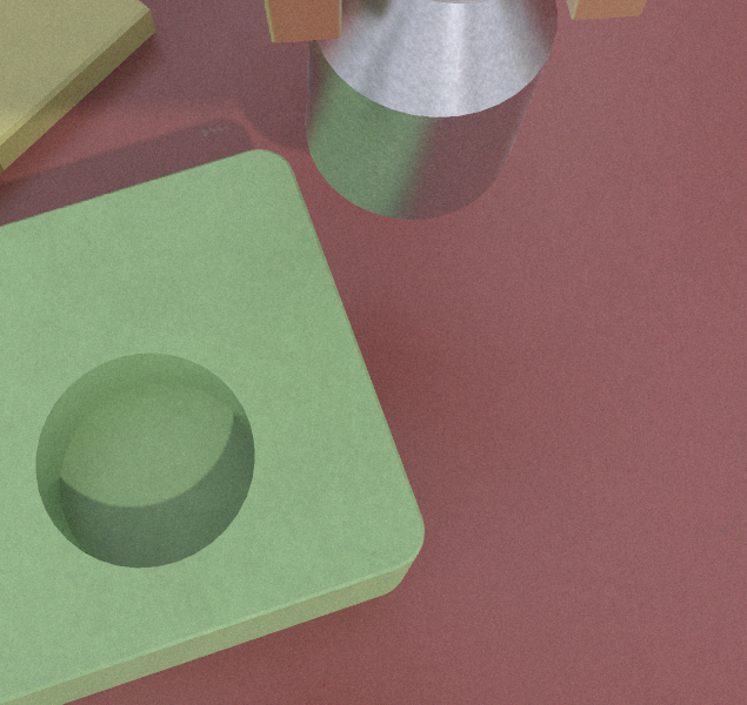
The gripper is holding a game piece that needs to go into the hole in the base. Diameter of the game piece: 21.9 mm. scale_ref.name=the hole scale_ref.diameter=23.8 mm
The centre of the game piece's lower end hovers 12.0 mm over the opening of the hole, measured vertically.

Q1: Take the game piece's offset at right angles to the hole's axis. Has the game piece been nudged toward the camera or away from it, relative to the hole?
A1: Away from it

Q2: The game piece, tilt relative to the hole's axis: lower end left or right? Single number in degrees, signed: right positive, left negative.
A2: -2
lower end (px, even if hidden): [408, 128]
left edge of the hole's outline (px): [35, 467]
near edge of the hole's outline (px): [150, 567]
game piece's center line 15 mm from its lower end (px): [425, 45]
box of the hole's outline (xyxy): [36, 353, 254, 567]
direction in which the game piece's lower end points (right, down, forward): [0.00, 0.32, 0.95]
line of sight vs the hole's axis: 16°
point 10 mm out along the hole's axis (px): [130, 434]
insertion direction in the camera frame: [0.03, 0.32, 0.95]
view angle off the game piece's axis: 31°
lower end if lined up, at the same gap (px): [126, 428]
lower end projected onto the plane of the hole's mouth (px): [399, 181]
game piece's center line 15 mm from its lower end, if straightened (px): [421, 46]
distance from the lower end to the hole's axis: 43.5 mm
